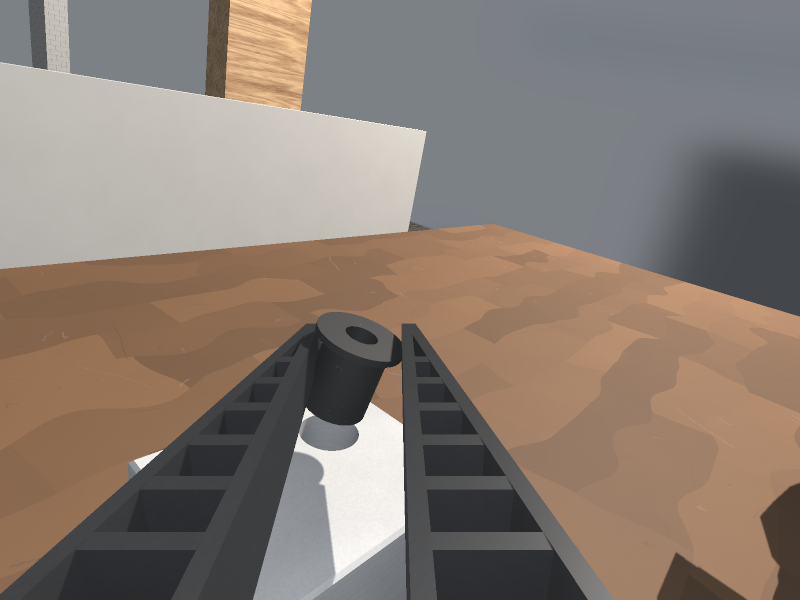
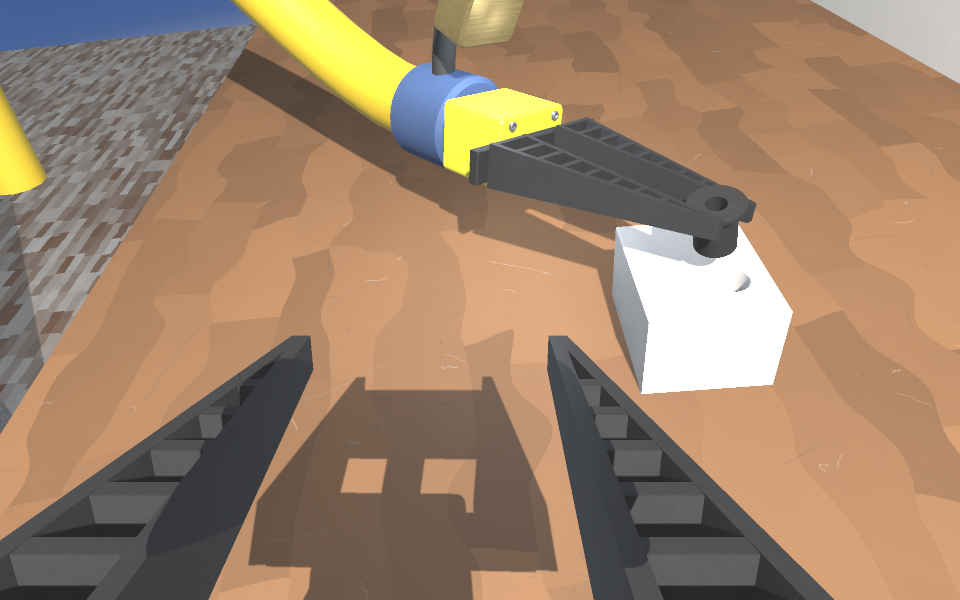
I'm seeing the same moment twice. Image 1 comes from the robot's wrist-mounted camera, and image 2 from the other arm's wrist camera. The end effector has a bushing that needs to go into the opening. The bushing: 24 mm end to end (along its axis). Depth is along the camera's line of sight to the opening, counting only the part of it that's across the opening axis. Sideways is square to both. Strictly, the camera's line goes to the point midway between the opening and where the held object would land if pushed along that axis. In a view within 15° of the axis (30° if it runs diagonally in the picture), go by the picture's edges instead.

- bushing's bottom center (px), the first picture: [333, 404]
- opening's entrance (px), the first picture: [329, 431]
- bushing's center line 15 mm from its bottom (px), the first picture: [350, 362]
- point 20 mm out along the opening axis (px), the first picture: [337, 378]
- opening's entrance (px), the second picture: [728, 279]
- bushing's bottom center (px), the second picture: [714, 243]
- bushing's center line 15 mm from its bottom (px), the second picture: [715, 219]
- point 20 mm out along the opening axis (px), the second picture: [735, 244]
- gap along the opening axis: 16.8 mm
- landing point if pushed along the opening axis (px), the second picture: [710, 272]
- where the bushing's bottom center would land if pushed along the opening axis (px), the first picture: [326, 450]

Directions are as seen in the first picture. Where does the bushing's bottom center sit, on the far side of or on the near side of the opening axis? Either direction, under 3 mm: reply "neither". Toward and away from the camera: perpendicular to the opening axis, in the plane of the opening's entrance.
near side

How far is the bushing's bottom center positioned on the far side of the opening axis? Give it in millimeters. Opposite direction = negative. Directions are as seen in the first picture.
-9.6

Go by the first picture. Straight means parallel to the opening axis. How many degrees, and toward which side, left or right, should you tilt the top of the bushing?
12 degrees, left

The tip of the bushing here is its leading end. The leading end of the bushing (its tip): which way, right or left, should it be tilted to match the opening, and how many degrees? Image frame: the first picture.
Right, 12°

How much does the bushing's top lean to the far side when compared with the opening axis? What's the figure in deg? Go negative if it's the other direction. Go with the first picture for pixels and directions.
-1
